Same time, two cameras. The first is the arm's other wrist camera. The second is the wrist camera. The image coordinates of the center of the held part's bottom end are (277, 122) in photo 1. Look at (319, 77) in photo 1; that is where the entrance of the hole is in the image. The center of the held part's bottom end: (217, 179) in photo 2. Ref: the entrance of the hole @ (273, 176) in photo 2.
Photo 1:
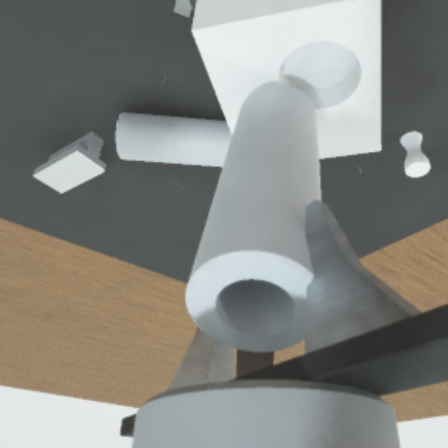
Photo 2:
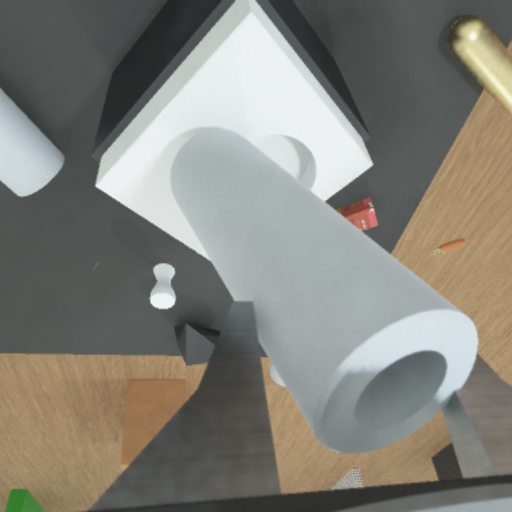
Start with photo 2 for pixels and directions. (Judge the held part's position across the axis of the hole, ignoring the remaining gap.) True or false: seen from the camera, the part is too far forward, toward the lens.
True
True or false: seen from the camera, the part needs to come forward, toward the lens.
False
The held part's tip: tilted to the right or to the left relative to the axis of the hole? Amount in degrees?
left, 17 degrees
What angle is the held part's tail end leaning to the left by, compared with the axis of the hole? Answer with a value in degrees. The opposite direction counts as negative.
-17
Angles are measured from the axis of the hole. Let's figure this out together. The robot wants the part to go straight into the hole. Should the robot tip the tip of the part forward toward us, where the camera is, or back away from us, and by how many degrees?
Forward toward us, 12 degrees.
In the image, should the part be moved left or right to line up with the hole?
Right
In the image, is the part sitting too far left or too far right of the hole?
Left
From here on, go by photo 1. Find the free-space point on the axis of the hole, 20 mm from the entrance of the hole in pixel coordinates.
(321, 107)
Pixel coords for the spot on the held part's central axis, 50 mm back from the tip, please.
(271, 173)
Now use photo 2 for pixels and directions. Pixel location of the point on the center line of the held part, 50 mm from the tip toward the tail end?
(263, 232)
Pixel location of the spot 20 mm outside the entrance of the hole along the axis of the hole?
(278, 204)
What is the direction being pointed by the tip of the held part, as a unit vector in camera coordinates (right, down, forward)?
[-0.39, -0.58, 0.71]
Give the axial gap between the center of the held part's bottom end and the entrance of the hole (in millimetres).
12.8 mm
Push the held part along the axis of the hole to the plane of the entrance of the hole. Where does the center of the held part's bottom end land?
(216, 161)
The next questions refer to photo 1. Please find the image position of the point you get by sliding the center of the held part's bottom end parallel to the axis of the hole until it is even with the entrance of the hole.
(277, 104)
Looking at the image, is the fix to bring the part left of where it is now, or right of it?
The fix is to bring it right.
